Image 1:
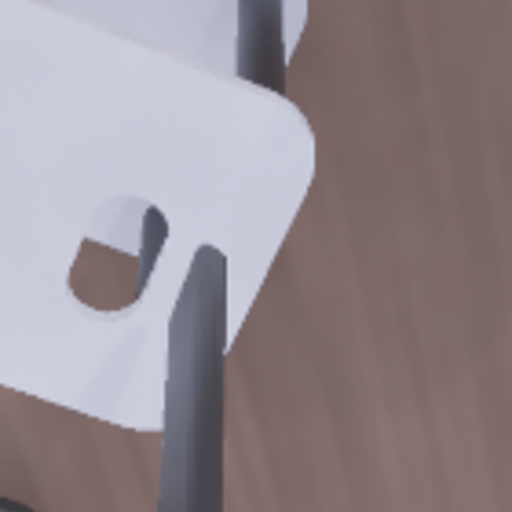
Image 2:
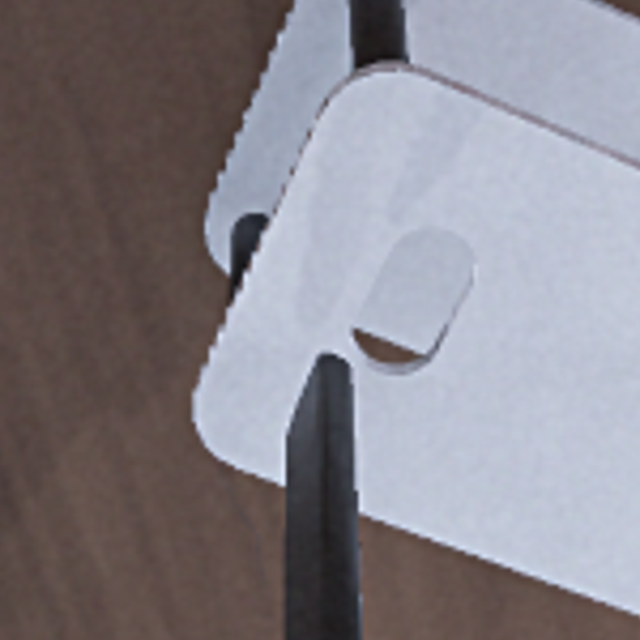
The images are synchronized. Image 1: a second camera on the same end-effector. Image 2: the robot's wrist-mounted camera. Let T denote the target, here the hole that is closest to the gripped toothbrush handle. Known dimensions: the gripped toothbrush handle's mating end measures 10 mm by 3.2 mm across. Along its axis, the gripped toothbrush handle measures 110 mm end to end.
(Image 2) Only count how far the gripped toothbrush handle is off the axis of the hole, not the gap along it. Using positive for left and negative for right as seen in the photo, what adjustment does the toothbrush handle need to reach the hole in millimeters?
-8.6 mm

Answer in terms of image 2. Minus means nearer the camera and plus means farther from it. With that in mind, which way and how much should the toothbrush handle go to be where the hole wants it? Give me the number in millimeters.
-2.8 mm

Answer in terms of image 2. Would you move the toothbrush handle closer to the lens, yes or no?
Yes

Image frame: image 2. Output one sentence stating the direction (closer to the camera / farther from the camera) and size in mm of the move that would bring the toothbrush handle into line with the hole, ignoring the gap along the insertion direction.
Move it 2.8 mm closer to the camera.
